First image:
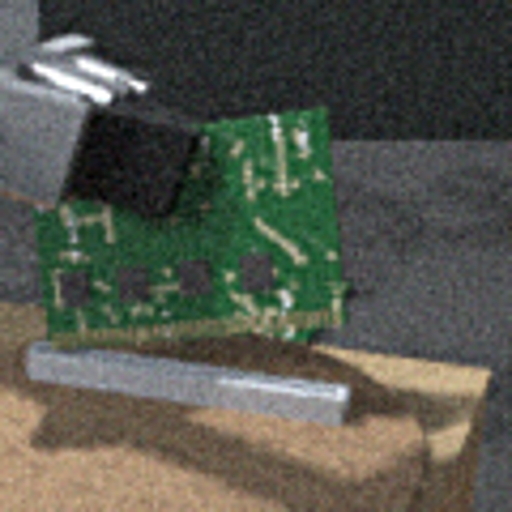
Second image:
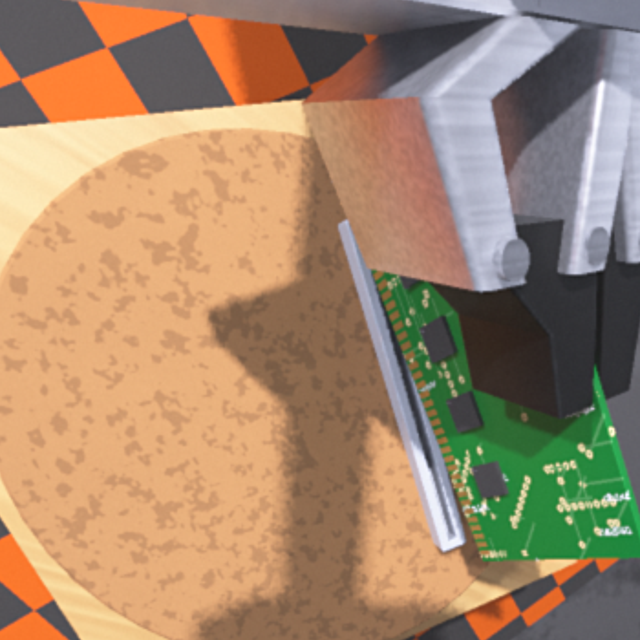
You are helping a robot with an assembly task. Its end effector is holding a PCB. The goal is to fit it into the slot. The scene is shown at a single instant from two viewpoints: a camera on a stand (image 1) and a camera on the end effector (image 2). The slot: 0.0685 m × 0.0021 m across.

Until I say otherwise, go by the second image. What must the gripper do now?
Swing the PCB's tail end 21 degrees toward the bottom of the picture and 6 degrees nearer to the camera, pivoting on its leading end. Shift the PCB 1 mm toward the top of the picture and 1 mm nearer to the camera. Then push it straight in.
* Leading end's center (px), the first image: [193, 338]
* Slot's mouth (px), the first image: [184, 368]
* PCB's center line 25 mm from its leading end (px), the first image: [181, 229]
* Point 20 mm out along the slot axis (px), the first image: [189, 291]
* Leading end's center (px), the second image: [429, 414]
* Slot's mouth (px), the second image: [414, 402]
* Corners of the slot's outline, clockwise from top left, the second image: [361, 235], [371, 234], [456, 535], [448, 538]
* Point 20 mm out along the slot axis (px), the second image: [447, 414]
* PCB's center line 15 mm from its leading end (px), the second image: [469, 399]
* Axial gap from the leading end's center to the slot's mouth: 8 mm
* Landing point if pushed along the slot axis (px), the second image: [416, 409]
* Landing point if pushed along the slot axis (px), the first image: [191, 369]
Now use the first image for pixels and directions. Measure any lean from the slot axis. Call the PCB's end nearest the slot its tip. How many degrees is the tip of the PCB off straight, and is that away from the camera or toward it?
20°, toward the camera
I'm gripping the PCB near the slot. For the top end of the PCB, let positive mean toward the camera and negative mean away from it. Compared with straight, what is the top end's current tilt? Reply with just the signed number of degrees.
-20
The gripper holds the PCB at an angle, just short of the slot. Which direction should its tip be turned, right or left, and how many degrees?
Left, 9 degrees
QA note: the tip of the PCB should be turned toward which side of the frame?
Left
